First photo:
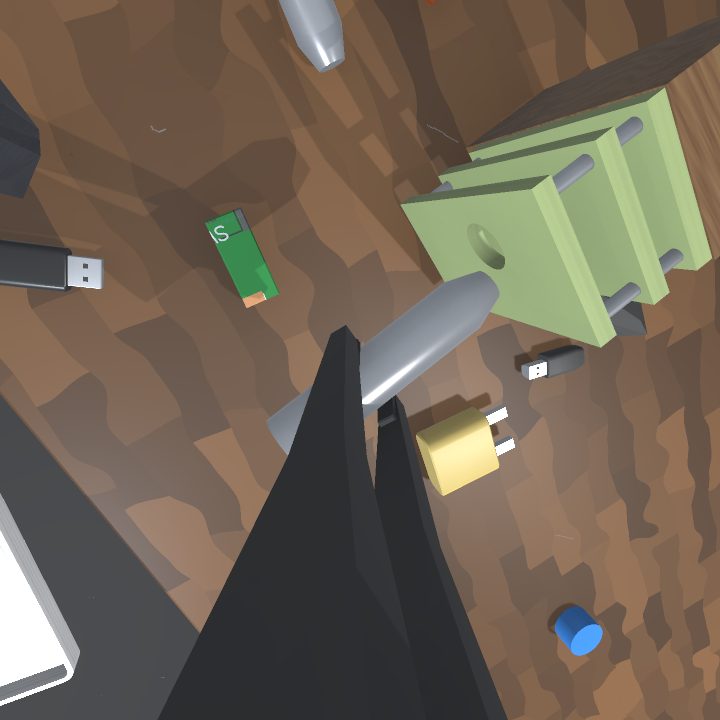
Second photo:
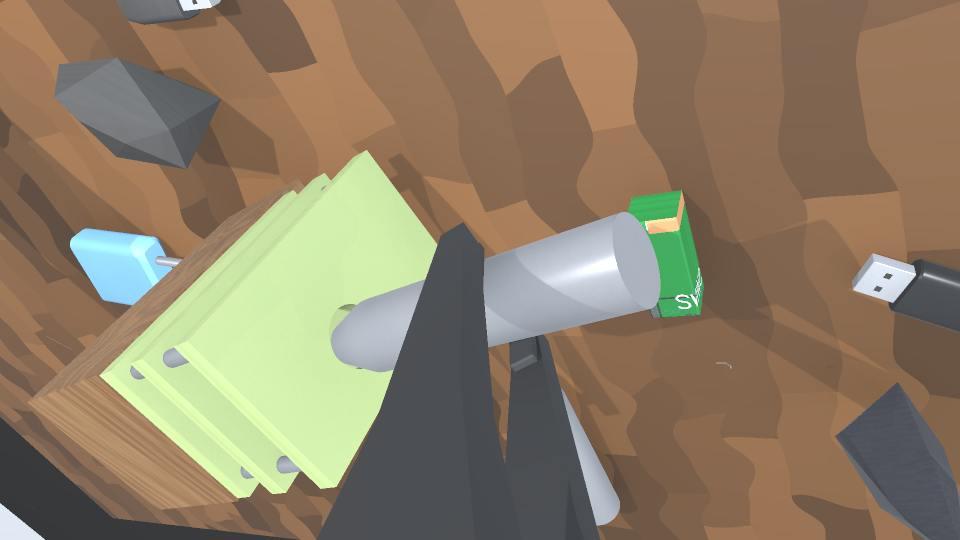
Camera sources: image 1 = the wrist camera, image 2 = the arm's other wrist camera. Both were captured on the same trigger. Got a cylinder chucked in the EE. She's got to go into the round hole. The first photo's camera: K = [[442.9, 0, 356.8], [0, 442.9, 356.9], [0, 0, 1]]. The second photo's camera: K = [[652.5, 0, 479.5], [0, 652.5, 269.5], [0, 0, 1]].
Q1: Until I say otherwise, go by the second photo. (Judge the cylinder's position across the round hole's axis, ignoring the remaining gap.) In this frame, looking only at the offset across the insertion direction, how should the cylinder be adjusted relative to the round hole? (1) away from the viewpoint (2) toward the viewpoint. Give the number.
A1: 1

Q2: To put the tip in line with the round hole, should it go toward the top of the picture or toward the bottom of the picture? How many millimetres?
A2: 1.3 mm up

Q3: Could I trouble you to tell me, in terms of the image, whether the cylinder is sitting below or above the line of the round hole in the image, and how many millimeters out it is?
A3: Below, 1.3 mm

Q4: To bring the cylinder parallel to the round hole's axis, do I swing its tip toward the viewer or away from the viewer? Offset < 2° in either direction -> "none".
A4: none

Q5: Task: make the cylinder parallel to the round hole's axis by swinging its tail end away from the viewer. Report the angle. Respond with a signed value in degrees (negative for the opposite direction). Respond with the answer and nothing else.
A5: +1
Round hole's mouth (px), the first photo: (485, 247)
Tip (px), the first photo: (487, 284)
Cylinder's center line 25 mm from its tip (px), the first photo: (430, 329)
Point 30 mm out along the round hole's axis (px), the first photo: (420, 297)
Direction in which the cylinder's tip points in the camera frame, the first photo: [0.79, -0.61, 0.08]
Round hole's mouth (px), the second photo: (355, 336)
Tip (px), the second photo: (347, 343)
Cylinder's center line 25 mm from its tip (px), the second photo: (414, 324)
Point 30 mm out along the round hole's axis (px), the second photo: (429, 313)
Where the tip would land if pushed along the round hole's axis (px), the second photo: (320, 351)
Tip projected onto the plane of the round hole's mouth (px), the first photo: (514, 264)

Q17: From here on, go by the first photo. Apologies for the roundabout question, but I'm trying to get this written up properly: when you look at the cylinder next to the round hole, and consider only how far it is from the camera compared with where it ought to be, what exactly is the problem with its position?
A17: It's too close to the camera

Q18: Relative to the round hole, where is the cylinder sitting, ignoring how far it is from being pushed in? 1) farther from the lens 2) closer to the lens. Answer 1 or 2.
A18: 2

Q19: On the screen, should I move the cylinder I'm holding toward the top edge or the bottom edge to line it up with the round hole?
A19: top

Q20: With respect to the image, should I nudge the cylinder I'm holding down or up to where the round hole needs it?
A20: up
